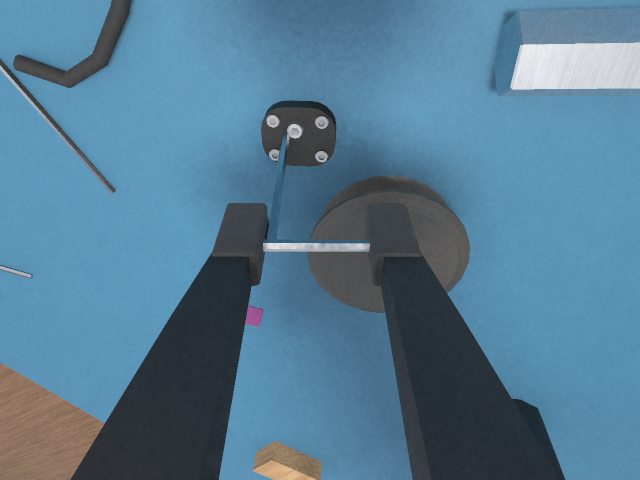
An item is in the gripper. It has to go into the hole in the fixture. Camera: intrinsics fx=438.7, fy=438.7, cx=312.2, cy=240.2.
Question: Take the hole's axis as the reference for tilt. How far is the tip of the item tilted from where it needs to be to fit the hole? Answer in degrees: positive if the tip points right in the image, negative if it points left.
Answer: -3°
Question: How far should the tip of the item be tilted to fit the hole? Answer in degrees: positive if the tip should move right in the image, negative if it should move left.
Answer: +3°
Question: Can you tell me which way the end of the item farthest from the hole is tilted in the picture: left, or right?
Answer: Right
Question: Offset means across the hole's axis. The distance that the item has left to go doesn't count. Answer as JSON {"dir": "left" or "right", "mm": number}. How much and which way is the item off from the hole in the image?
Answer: {"dir": "left", "mm": 3}
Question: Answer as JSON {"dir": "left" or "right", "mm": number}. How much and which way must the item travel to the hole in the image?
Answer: {"dir": "right", "mm": 3}
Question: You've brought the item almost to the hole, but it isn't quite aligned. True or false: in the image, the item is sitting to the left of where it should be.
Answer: True
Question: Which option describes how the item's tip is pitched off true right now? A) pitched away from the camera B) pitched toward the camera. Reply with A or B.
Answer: A
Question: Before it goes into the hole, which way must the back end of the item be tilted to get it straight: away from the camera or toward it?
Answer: The back end must be tilted 4° away from the camera.
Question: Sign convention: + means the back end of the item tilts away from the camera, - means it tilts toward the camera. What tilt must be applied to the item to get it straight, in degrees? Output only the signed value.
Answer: +4
